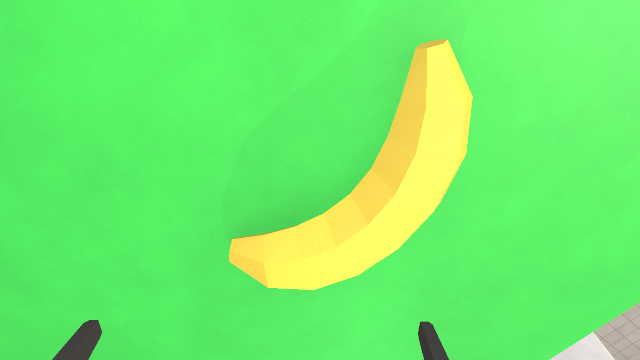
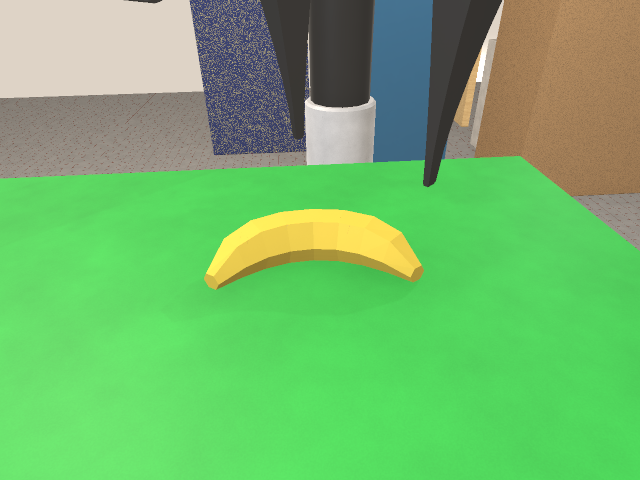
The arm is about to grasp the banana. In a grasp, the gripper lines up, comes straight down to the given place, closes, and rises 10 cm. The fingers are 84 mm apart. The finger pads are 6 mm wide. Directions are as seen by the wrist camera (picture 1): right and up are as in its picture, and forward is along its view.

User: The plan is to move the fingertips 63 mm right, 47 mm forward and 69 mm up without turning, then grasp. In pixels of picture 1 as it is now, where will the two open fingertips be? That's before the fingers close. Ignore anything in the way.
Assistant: [334, 100] and [552, 103]

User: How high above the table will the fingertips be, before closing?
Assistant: 8 mm

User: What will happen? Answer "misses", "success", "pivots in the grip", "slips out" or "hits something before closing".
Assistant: success

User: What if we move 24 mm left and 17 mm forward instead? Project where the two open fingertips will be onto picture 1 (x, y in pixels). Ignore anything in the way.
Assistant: [52, 305] and [326, 306]

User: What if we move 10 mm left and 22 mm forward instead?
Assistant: [105, 300] and [369, 302]

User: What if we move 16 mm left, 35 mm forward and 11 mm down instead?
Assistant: [110, 321] and [349, 322]

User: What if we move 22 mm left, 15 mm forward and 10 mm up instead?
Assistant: [55, 273] and [334, 275]

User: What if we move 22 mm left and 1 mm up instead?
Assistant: [17, 322] and [337, 324]

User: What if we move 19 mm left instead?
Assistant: [28, 324] and [348, 326]

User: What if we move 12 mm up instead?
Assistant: [100, 282] and [418, 283]
